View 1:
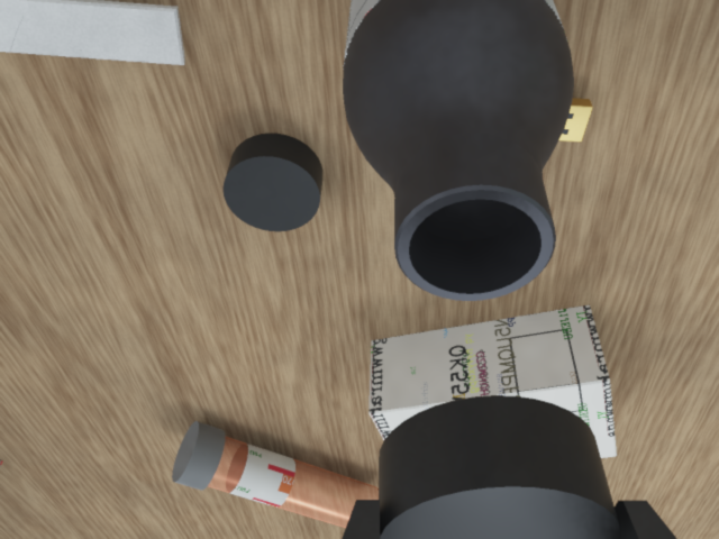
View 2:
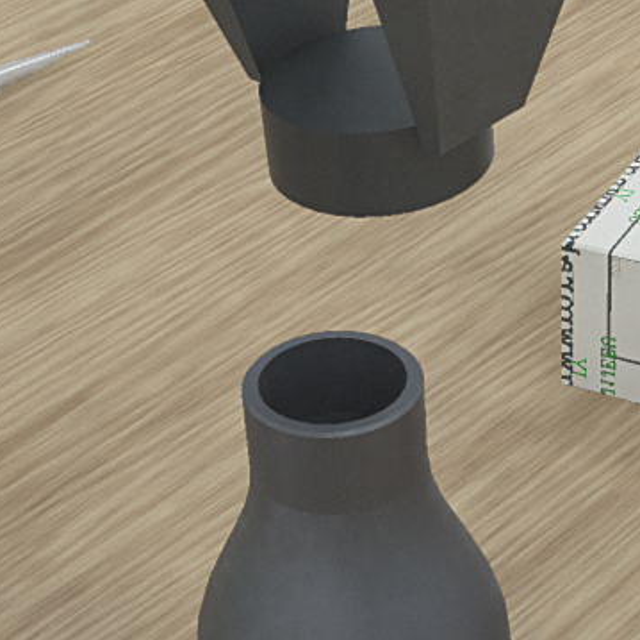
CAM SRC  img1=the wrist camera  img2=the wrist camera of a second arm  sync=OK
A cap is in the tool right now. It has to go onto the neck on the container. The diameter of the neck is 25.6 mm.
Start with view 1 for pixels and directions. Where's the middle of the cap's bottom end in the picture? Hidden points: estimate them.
(485, 456)
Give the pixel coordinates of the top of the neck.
(474, 249)
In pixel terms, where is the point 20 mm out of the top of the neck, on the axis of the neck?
(486, 350)
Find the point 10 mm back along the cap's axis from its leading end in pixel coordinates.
(495, 525)
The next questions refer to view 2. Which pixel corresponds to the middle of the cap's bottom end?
(381, 160)
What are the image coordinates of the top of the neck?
(332, 379)
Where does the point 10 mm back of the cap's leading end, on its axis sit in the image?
(374, 93)
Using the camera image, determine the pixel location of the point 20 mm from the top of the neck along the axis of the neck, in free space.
(322, 258)
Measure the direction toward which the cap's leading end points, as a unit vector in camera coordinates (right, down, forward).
[0.14, 0.80, 0.58]
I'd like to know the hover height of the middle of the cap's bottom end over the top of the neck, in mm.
29.4 mm
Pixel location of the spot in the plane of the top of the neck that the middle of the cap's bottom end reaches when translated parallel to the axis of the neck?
(391, 341)
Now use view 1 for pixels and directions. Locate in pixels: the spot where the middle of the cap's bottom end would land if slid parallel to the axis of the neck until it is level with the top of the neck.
(469, 300)
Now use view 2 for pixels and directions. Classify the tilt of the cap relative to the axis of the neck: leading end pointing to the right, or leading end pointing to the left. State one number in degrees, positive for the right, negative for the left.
2
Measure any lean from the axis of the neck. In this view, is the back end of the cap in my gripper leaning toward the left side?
Yes
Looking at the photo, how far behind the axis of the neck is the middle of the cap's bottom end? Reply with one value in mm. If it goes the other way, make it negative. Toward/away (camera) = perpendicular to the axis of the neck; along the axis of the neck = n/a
8.5
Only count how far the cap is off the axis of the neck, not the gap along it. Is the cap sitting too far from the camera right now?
Yes
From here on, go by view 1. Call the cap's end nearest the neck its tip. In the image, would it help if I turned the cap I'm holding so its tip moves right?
Yes
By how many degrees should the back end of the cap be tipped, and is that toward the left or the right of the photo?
2°, toward the left.
